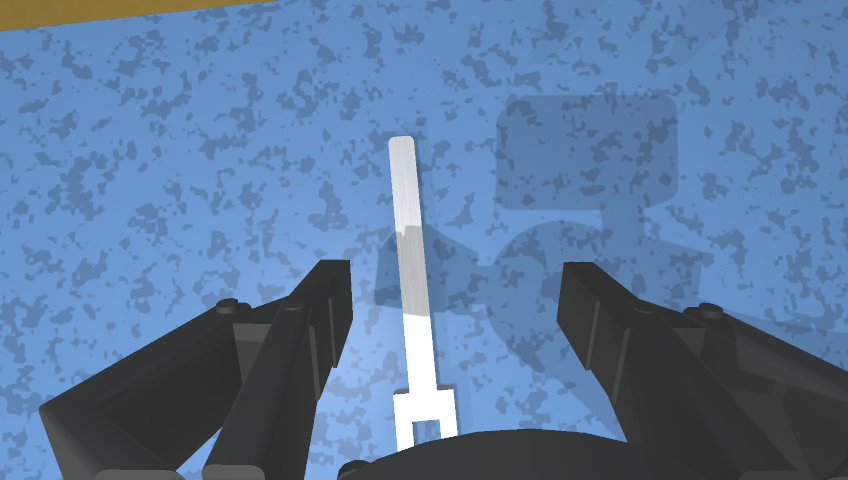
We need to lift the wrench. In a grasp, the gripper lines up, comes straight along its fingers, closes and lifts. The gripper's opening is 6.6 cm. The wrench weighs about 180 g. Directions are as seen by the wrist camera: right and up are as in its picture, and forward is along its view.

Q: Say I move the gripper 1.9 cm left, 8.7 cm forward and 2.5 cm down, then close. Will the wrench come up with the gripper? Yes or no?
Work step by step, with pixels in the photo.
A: Open fingertips: [344, 317] and [469, 318]
Their height above the table: 0.8 cm
Way in: clear.
The fingers overlap it by 0.6 cm from their tips.
Width at the pads: 1.4 cm
Once gripped, the pads press on it head-on.
Weight: about 180 g
Center of mass: [415, 304]
The pads can hold that.
Answer: Yes
